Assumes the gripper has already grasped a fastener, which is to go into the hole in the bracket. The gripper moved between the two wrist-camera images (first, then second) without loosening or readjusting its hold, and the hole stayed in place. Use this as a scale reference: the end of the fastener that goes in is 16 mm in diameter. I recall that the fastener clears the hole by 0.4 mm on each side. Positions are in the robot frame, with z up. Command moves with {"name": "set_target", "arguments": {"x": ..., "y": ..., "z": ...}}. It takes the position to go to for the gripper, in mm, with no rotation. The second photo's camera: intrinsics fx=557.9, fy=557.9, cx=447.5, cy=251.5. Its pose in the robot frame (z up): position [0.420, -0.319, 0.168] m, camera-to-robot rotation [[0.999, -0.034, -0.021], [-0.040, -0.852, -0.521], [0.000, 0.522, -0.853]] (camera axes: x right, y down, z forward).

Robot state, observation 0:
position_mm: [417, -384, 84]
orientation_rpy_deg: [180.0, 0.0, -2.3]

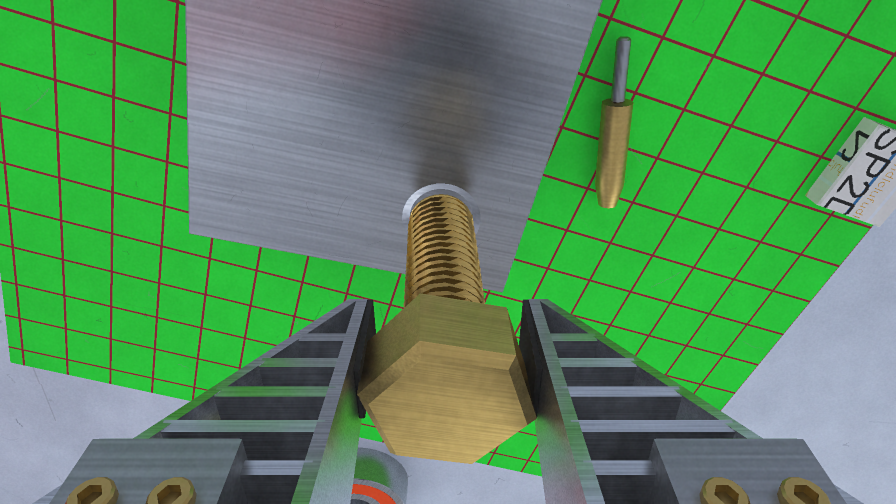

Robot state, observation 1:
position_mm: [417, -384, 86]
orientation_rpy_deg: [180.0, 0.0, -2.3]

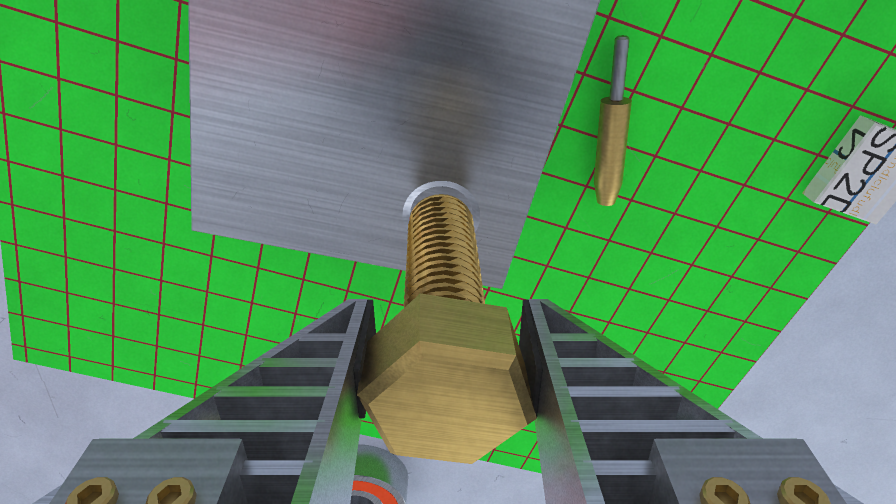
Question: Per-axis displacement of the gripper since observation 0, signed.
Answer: [0, 0, 2]
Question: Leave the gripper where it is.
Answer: {"name": "set_target", "arguments": {"x": 417, "y": -384, "z": 86}}
